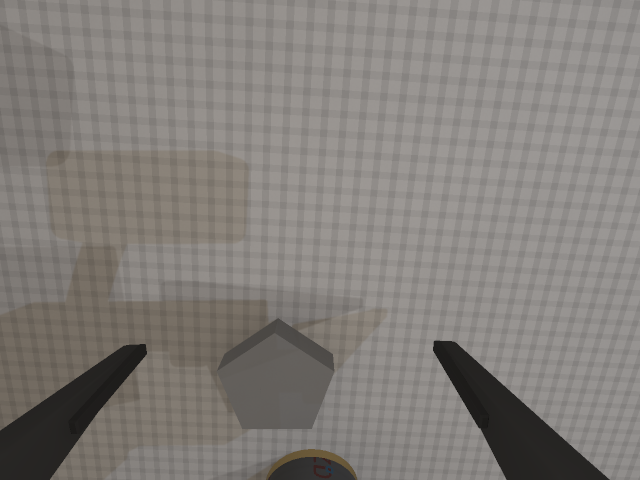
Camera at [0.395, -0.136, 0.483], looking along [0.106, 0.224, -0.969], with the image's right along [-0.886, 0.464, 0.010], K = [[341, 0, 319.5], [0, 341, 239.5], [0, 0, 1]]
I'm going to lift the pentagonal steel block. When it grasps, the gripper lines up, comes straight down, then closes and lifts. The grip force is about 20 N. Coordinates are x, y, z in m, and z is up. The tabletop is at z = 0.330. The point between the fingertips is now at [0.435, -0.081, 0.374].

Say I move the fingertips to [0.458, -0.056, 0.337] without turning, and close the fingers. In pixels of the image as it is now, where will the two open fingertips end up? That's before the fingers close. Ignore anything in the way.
[172, 366] and [384, 364]

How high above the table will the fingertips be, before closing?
0.007 m

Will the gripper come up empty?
No.

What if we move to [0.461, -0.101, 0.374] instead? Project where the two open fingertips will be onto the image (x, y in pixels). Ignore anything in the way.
[52, 333] and [342, 330]

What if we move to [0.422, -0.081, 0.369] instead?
[181, 327] and [461, 324]

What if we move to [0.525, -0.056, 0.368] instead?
[8, 476] and [254, 473]

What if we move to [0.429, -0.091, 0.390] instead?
[116, 344] and [453, 340]
